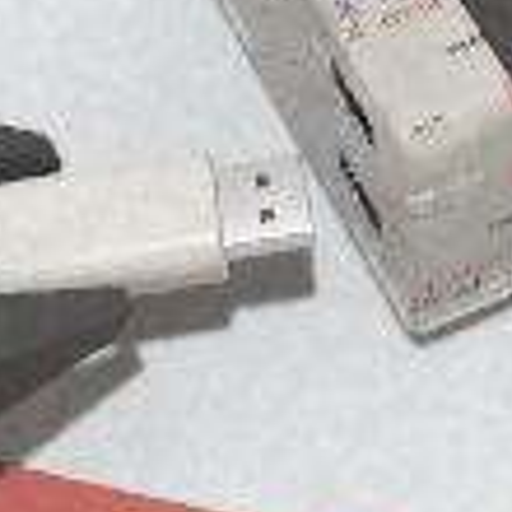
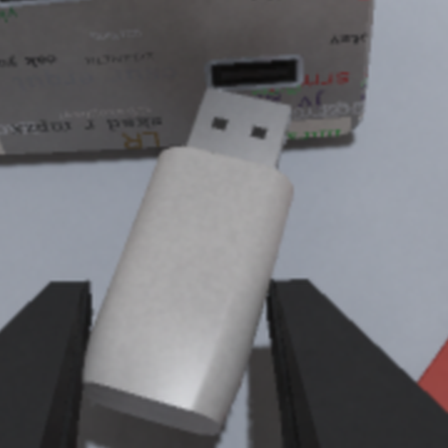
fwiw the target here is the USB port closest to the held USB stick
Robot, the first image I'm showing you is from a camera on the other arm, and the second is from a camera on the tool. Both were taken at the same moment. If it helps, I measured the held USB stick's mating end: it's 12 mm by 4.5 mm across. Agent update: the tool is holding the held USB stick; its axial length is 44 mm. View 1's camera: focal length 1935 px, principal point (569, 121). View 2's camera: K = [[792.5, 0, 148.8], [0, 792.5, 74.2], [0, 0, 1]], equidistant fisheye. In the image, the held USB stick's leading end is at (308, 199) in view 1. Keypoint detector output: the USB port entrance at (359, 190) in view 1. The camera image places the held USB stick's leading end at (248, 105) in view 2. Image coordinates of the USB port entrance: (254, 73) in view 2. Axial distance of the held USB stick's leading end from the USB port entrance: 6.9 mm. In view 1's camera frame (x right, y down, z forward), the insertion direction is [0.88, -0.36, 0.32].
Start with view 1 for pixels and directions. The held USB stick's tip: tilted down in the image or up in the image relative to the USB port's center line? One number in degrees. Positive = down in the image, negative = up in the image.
+12.7
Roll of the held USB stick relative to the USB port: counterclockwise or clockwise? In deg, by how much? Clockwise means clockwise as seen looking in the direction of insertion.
5.7° clockwise
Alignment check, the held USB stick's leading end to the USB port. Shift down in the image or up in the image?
down
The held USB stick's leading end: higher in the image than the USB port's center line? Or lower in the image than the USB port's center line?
higher
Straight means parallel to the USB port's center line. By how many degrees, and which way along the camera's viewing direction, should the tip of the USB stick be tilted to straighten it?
10.8° away from the camera
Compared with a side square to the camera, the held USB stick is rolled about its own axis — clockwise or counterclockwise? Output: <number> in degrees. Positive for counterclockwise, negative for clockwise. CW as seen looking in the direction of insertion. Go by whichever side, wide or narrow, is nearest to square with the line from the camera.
+29.3
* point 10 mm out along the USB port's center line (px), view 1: (291, 218)
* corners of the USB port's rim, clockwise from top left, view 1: (338, 146), (378, 214), (379, 235), (340, 168)
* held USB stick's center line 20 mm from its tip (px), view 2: (209, 229)
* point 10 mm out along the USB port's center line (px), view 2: (258, 127)
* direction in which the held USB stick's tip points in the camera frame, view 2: [0.31, -0.73, 0.60]
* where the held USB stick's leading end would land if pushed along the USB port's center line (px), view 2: (246, 69)
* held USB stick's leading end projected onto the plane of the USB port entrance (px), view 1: (355, 180)
